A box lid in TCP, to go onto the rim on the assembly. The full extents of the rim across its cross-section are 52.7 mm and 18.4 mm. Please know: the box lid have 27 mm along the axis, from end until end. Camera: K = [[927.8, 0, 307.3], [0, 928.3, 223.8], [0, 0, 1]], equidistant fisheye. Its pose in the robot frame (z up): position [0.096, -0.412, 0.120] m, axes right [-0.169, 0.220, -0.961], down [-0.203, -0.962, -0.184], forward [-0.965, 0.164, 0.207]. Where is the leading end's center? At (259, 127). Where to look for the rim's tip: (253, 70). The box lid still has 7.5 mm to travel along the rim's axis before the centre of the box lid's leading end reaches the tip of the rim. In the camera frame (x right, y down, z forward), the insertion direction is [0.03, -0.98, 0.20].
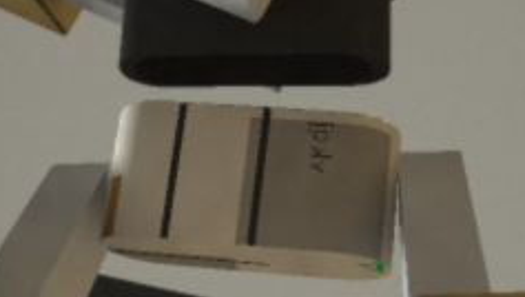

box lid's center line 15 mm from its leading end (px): (251, 197)
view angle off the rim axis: 69°
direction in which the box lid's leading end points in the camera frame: [0.10, -0.96, 0.26]
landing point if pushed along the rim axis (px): (261, 92)
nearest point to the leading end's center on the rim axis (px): (251, 107)
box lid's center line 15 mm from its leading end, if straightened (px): (257, 199)
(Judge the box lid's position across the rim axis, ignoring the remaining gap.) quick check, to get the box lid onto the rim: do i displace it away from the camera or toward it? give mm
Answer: toward the camera, 13 mm
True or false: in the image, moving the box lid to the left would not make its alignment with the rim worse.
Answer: True
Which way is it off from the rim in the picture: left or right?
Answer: Right
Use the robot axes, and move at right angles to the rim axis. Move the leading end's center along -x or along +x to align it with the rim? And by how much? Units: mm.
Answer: 13 mm +x
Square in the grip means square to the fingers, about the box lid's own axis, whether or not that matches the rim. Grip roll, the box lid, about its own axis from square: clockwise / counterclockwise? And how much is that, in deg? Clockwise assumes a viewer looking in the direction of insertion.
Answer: 0°
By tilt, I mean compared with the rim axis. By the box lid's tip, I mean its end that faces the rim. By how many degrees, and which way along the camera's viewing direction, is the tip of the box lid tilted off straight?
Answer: 3° away from the camera
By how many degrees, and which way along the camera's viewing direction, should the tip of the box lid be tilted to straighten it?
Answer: 3° toward the camera
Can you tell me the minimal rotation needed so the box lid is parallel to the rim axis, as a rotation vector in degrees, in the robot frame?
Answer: [4, 1, -4]
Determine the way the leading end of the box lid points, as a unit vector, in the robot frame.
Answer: [-0.07, 0.99, 0.13]
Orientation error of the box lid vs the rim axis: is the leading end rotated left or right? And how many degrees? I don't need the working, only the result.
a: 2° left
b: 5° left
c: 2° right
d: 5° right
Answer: d
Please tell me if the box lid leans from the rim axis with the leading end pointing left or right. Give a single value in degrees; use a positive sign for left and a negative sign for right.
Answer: -5
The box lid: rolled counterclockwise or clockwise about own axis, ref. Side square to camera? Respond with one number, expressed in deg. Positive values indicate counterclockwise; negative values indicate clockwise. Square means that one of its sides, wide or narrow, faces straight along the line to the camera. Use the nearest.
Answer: 10
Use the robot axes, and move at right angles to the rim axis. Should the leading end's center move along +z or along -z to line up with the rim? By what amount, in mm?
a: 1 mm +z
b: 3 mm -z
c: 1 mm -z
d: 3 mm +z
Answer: c
